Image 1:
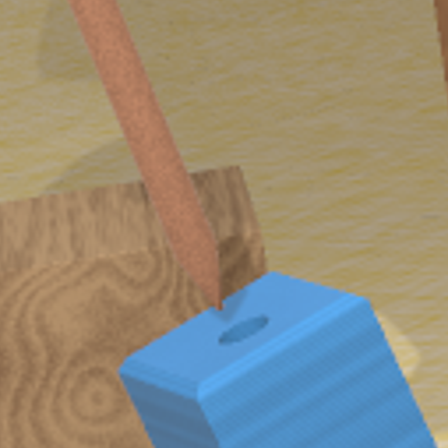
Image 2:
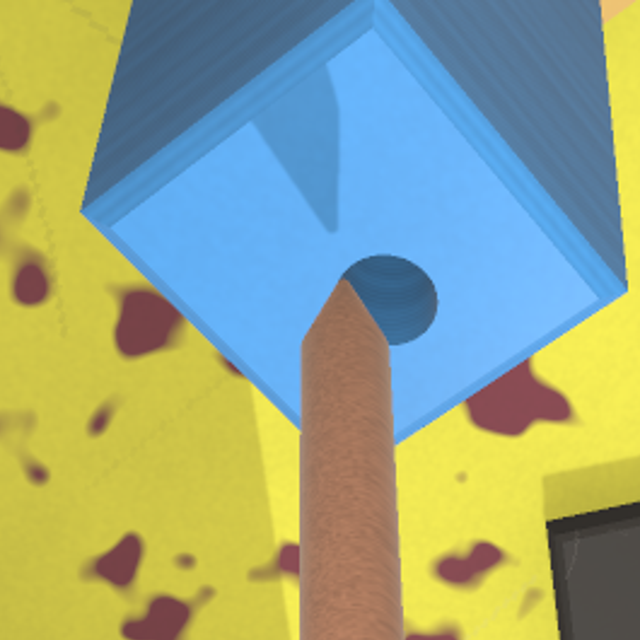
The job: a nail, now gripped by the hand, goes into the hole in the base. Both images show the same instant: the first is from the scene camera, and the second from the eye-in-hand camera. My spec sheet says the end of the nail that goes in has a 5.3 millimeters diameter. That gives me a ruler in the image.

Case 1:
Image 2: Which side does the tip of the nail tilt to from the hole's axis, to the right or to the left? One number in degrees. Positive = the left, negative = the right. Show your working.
Tip at (343, 284)
30 mm back along its center line: (350, 582)
If it were straight, that would be at (320, 584)
The difference has a component of 30.1 px to the right
At about 19.31 px/mm, that's 30.1 / 19.31 = 1.6 mm
Its tail end leans asin(1.6 / 30) = 3° that way, so its tip points to the left
So: 3
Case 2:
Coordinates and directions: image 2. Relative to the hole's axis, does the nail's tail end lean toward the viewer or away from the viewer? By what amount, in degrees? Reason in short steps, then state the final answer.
If it were straight, the nail would be seen about 31° from end-on
It's seen about 30° from end-on
Its tail end leans 31 - 30 = 1° toward the viewer, so its tip points away from the viewer
So: Toward, 1 degree
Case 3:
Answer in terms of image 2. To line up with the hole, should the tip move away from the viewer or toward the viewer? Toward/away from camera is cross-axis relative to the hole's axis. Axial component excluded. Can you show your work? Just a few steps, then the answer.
Image 2: tip at (343, 284), hole at (386, 301)
Image 1: tip at (220, 309), hole at (243, 330)
Let g be the gap along the axis, d the offset away from image 2's camera, and s the offset to the right in image 2
s ≈ -2.7 mm
In image 2 it looks -0.7 mm out along the axis: 0.51 g + 0.86 d + 0.02 s = -0.7
In image 1 it looks 3.4 mm out along the axis: 0.95 g - 0.27 d - 0.13 s = 3.4
Solving: g = 2.6 mm, d = -2.3 mm
So: Away
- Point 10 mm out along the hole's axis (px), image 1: (208, 256)
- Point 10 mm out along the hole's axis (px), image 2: (382, 388)
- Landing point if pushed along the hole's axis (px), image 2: (345, 263)
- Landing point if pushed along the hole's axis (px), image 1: (229, 327)
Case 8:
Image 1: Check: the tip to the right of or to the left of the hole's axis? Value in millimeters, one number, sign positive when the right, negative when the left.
-1.4
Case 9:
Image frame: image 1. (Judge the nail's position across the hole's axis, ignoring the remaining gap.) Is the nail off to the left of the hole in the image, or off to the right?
It's off to the left.
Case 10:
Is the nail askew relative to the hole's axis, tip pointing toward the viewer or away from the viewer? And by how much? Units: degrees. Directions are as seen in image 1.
Away, 1 degree
